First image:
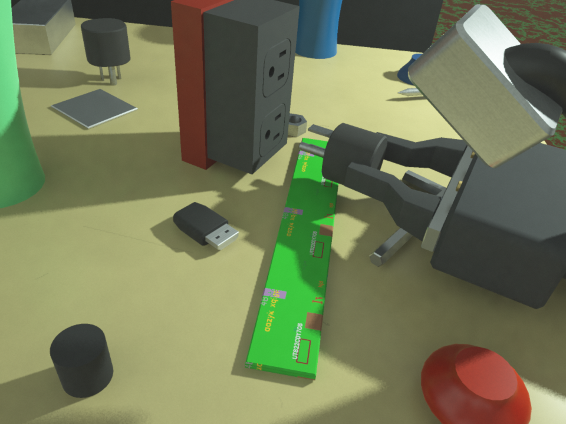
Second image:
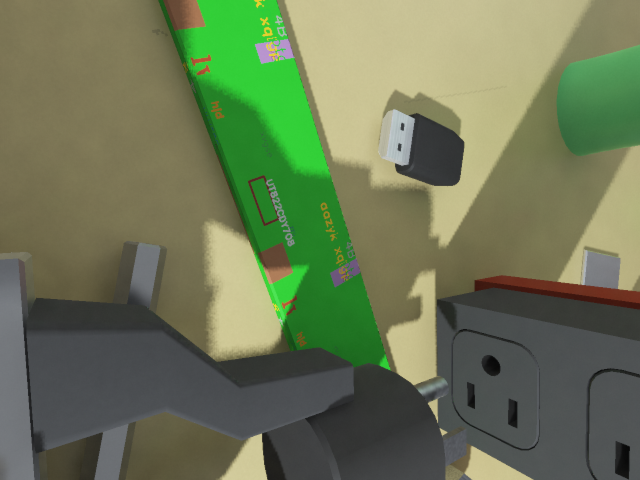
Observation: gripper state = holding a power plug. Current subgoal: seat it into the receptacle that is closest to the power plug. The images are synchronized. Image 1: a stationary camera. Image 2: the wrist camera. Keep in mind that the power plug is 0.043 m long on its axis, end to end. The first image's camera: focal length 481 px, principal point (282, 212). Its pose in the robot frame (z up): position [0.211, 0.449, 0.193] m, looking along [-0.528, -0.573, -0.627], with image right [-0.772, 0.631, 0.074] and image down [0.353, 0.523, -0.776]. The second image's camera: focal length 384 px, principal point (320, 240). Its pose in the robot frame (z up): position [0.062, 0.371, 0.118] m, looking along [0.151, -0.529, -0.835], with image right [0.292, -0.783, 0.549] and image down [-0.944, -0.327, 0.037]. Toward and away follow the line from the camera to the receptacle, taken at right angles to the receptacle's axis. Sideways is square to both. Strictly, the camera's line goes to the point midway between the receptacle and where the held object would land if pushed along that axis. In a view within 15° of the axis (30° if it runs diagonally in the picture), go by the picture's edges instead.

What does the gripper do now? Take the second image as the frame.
It's lined up and straight, so push it straight in.
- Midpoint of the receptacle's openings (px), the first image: (272, 130)
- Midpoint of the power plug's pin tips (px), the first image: (304, 141)
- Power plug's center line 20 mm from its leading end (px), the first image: (337, 152)
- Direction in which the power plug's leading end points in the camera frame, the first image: [-0.88, -0.35, 0.33]
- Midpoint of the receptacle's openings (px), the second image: (490, 386)
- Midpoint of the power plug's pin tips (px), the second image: (442, 408)
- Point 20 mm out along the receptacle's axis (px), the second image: (443, 406)
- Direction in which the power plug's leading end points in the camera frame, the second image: [0.84, -0.06, 0.55]
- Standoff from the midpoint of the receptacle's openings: 0.0204 m
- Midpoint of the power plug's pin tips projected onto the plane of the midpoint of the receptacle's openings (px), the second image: (490, 386)
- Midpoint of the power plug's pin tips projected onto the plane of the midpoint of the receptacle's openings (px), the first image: (272, 130)
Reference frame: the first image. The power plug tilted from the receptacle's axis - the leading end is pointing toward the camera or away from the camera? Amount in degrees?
Toward, 0.4°
